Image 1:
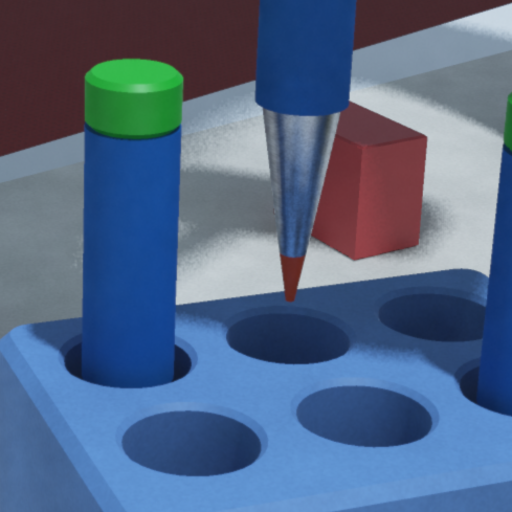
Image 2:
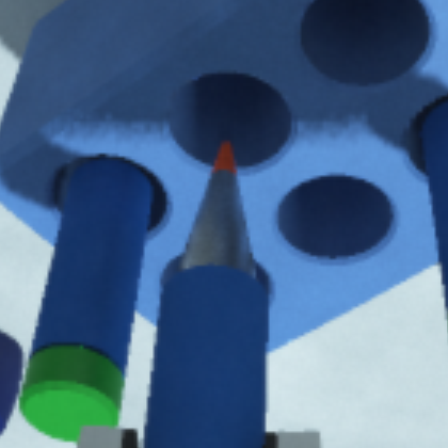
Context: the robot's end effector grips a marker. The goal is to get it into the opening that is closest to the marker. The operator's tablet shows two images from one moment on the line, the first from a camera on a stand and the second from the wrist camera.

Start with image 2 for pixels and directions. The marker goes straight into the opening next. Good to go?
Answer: Yes. It's lined up and straight, so slide it straight in.
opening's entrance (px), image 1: (288, 334)
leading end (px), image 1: (289, 300)
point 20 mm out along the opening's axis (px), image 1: (294, 225)
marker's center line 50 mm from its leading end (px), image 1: (306, 15)
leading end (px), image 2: (226, 145)
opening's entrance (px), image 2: (229, 125)
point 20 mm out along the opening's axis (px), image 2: (223, 204)
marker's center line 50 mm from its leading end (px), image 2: (208, 379)
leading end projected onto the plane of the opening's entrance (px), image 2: (228, 122)
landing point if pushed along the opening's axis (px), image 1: (288, 332)
